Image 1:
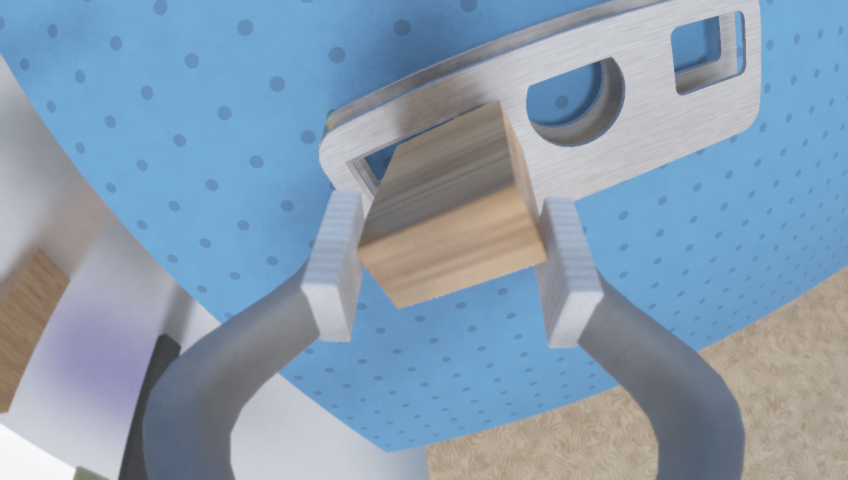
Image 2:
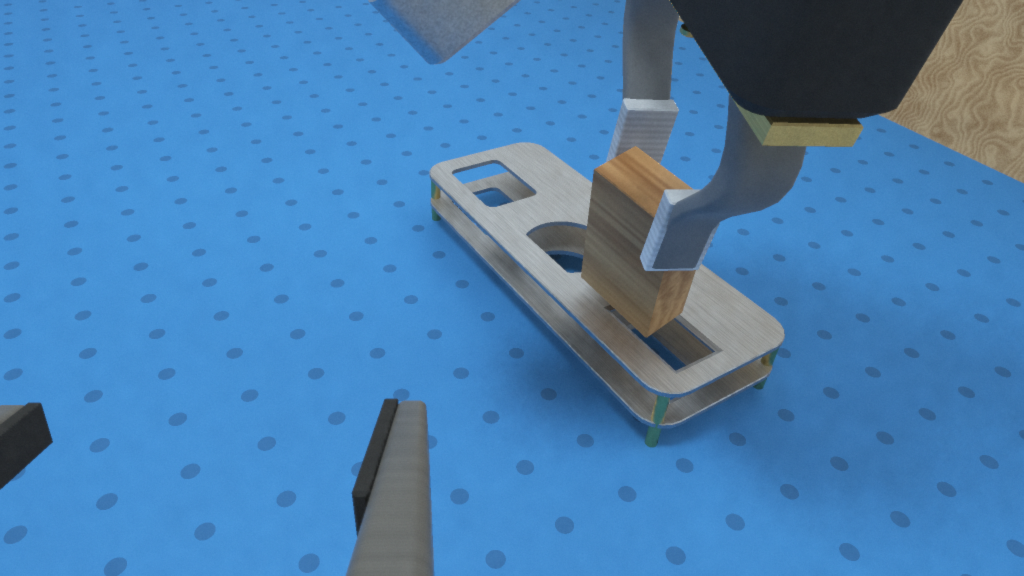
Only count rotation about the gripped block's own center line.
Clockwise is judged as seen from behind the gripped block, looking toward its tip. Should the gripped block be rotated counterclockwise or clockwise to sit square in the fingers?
clockwise

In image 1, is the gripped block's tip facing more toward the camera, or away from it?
away

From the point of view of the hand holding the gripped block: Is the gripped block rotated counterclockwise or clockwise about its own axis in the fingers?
counterclockwise

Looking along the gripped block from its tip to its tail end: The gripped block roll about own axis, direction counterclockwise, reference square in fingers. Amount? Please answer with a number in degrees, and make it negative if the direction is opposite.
-29

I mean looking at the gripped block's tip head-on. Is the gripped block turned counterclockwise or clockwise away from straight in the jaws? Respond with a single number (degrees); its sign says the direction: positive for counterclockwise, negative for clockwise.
-29
